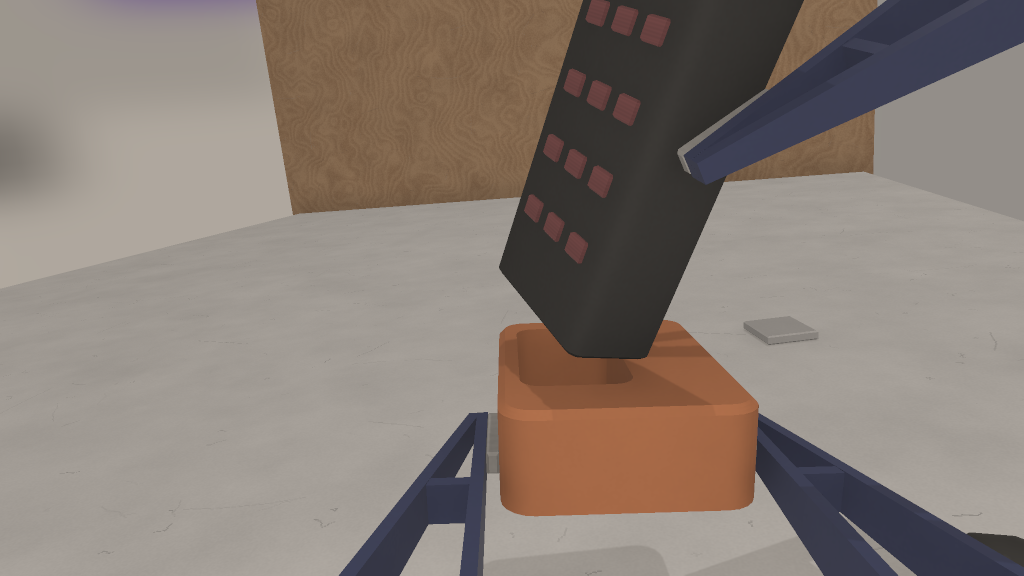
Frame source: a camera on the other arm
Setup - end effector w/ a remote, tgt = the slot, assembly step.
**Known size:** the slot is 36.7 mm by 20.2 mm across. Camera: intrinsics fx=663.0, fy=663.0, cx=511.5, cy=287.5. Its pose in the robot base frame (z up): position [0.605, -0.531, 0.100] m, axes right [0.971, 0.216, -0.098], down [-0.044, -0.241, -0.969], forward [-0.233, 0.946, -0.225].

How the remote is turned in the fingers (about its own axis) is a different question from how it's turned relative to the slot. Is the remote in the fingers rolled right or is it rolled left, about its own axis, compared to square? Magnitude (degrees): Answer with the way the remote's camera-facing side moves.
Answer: Right, 5°
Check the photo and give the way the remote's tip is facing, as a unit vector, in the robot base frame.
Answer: [-0.41, 0.10, -0.91]
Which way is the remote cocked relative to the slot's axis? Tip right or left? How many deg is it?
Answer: Left, 19°
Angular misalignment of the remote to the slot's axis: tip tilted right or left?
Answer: Left
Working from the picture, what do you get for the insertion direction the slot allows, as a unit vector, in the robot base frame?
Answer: [-0.07, -0.04, -1.00]
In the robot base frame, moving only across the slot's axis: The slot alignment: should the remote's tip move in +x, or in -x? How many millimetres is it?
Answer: +x, 0.2 mm
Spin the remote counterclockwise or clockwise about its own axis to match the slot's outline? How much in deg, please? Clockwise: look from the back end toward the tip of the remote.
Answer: Clockwise, 25°
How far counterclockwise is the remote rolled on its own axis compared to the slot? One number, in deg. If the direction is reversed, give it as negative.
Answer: +25
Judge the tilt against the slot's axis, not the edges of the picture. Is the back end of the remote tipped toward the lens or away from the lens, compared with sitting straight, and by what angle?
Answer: Toward the lens, 11°
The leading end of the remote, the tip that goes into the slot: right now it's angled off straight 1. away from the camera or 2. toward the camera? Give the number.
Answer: 1
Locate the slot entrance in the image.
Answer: [568, 352]
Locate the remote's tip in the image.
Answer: [567, 311]
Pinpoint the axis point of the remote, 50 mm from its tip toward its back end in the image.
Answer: [662, 53]
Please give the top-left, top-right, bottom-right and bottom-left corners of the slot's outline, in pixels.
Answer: [516, 329], [605, 327], [636, 383], [520, 386]
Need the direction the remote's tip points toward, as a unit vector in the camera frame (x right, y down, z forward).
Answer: [-0.29, 0.87, 0.39]
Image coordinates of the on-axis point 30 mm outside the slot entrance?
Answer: [566, 201]
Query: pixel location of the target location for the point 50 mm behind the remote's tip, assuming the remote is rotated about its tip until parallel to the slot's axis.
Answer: [564, 43]
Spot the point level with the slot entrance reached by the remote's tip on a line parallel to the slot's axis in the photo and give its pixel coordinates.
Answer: [567, 352]
